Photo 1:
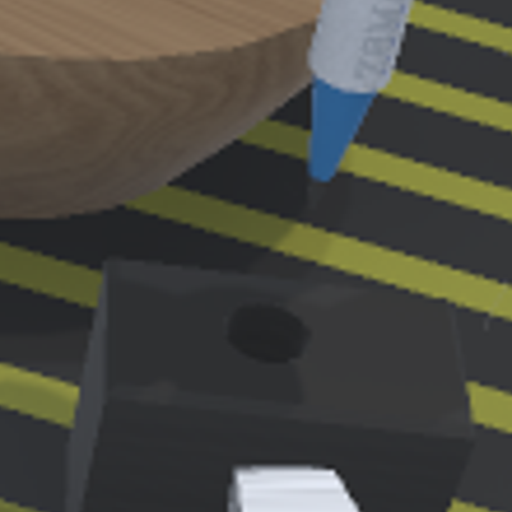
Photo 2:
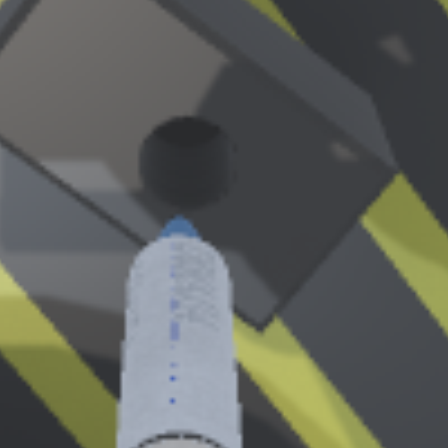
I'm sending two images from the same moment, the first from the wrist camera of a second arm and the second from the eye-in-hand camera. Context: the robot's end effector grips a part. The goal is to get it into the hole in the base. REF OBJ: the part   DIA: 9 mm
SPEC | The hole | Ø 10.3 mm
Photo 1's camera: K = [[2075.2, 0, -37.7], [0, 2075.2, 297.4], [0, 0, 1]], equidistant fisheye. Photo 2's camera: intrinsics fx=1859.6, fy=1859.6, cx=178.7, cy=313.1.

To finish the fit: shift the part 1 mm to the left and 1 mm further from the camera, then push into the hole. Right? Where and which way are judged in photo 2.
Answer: Not yet. That move goes the wrong way. Move the part 1 mm to the right and 1 mm further from the camera. Then guide it straight in.
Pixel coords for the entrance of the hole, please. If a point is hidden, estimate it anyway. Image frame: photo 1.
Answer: (267, 331)
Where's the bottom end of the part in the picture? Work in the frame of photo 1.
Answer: (311, 206)
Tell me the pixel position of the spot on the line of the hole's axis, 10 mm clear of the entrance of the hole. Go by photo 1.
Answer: (285, 267)
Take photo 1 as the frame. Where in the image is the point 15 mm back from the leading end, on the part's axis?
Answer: (340, 99)
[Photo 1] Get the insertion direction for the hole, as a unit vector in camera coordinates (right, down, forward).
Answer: [-0.11, 0.74, 0.66]
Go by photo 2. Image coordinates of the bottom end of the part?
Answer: (179, 215)
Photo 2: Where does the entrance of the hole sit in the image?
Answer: (188, 164)
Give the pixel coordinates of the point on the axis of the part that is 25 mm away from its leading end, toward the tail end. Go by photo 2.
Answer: (179, 306)
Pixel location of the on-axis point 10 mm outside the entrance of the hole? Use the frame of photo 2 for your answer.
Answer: (188, 192)
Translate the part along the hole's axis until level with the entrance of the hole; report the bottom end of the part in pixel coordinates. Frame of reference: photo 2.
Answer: (179, 159)
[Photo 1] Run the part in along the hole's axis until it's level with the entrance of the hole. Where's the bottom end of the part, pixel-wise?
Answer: (276, 331)
